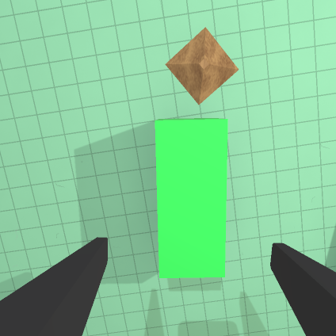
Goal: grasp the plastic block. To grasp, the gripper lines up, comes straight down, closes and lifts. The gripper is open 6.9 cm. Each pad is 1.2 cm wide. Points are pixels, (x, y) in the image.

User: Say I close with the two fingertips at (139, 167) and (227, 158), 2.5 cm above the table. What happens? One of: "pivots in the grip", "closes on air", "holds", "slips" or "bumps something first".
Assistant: holds
